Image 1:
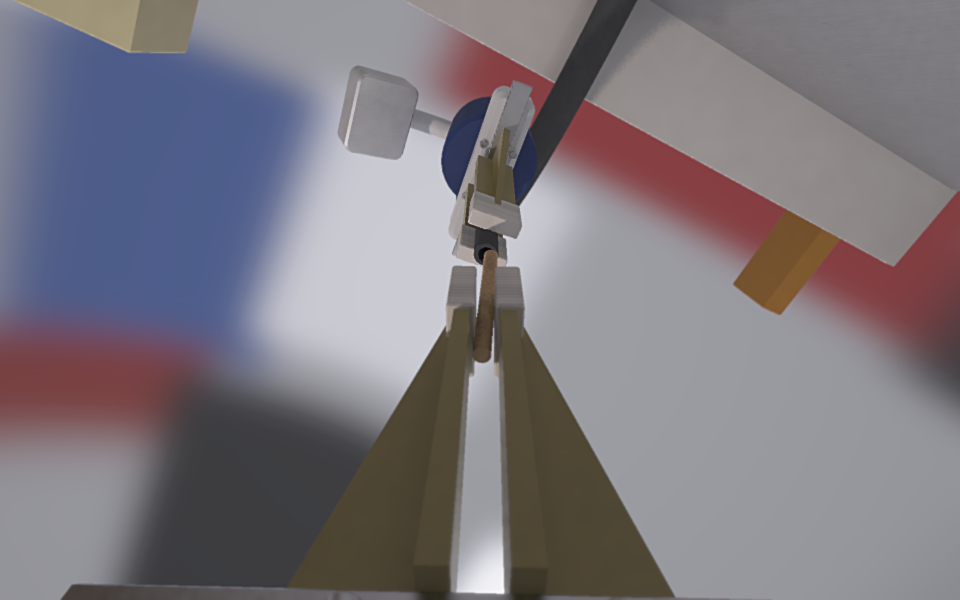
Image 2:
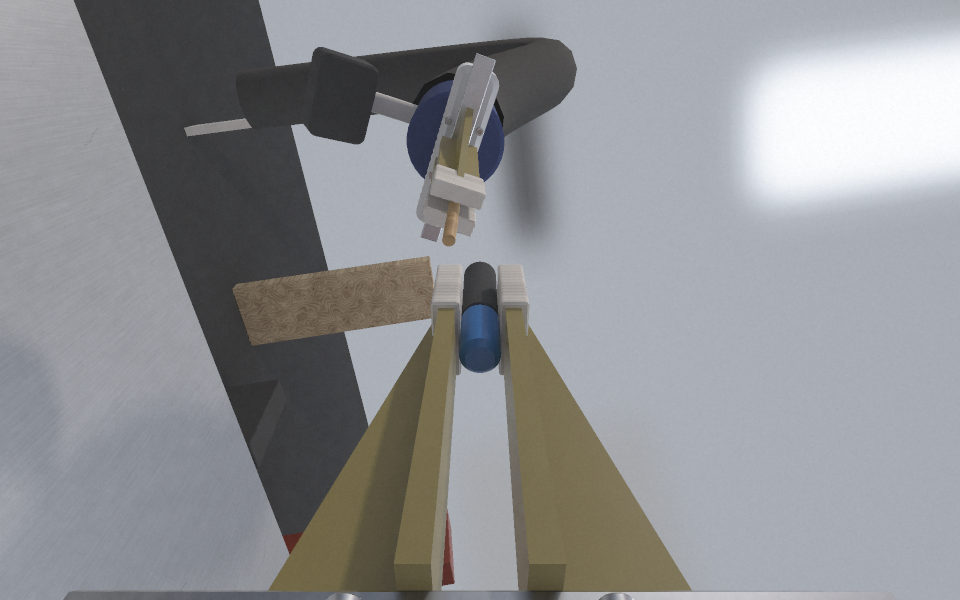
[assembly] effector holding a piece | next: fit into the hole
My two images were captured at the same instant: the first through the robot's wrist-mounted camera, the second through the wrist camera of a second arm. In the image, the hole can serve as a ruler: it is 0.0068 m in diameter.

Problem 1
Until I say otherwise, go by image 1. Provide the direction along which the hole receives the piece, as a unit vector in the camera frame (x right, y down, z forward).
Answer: [0.02, -0.50, 0.87]
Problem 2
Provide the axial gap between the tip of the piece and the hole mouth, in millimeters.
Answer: 26.5 mm
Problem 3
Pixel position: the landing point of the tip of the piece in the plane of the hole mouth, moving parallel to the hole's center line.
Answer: [490, 228]
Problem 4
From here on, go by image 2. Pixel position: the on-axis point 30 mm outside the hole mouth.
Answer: [480, 242]
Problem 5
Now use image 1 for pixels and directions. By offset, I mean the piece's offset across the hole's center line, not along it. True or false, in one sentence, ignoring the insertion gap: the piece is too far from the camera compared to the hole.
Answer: False, it is not too far from the camera.
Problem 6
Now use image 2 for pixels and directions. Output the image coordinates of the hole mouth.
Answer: [480, 275]
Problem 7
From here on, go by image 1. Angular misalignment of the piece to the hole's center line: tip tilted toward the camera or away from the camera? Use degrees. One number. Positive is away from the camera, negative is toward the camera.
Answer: 0
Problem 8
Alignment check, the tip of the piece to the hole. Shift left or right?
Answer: left
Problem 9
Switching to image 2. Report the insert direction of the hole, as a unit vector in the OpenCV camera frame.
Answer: [0.00, 0.47, -0.88]
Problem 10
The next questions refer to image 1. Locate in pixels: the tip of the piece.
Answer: [491, 256]
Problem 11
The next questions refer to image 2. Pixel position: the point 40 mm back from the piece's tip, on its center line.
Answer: [454, 204]
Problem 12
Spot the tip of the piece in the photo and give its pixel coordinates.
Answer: [448, 240]
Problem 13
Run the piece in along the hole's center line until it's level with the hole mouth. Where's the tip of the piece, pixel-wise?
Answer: [444, 269]
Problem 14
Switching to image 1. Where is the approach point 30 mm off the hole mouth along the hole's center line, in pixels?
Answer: [485, 289]
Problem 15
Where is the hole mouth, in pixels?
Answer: [486, 254]
